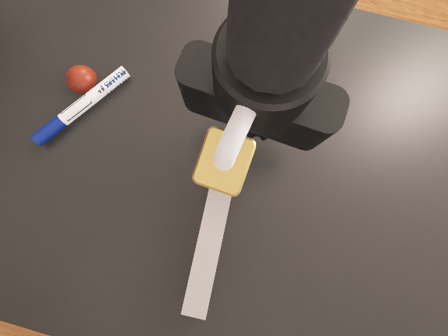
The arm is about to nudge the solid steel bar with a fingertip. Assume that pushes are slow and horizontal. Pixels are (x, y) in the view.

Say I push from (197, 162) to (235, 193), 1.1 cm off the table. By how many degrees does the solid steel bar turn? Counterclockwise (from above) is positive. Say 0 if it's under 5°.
-24
